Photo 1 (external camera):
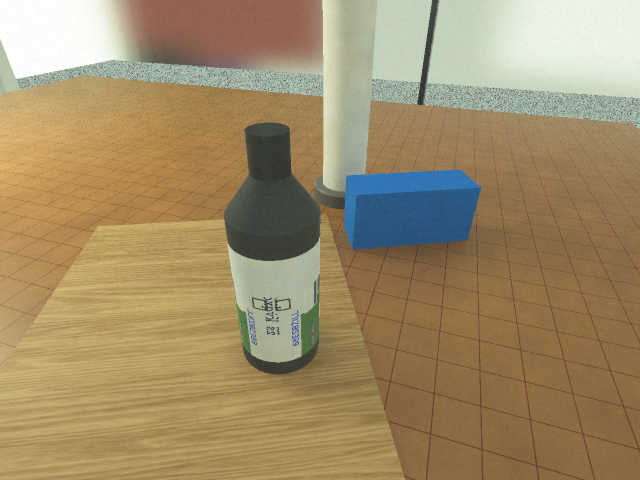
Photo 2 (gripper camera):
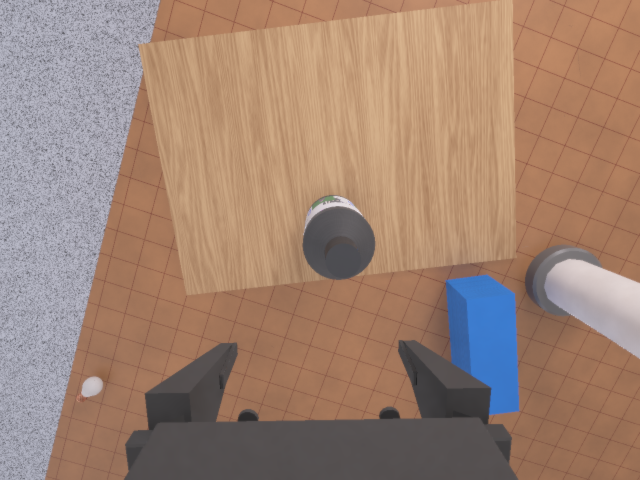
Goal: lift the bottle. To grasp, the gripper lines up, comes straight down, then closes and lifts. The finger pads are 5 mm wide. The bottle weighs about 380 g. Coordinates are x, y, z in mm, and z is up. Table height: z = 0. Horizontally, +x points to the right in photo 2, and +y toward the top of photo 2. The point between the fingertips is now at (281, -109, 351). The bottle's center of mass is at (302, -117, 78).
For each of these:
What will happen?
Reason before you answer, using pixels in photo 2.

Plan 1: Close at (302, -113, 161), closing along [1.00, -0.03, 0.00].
Open fingertips: (304, 246) and (376, 248)
Their height above the table: 161 mm
Way in: clear.
The fingers overlap it by 31 mm from their tips.
Width at the pads: 27 mm
Once gripped, the pads press on it about 5° from head-on.
Weight: about 380 g
Center of mass: (336, 233), 4 mm horizontally from the middle of where it's gripped
The pads can hold that.
Answer: It's held firmly, and lifts cleanly.
